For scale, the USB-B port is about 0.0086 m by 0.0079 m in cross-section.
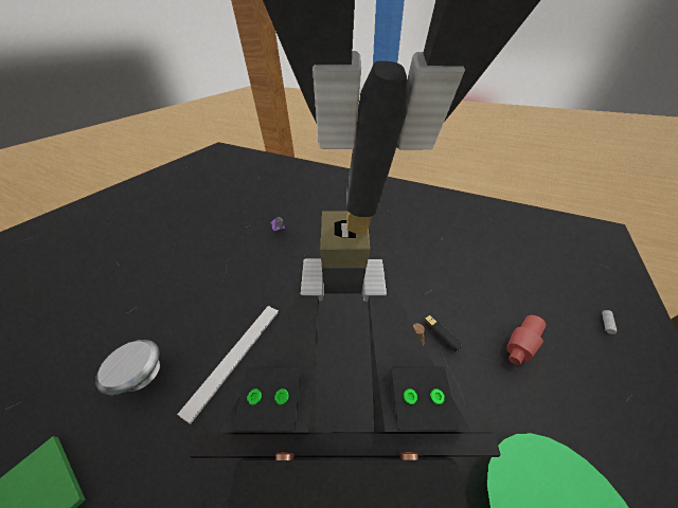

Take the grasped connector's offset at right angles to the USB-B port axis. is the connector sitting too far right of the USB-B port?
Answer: yes
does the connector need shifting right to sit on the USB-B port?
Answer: no
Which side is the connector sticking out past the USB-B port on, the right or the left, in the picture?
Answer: right
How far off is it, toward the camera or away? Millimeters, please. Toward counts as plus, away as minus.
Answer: -2 mm
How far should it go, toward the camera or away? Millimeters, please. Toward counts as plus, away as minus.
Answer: +2 mm
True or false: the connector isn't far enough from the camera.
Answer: False
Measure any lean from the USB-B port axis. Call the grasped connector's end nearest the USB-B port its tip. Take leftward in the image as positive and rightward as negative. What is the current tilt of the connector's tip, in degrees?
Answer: 4°
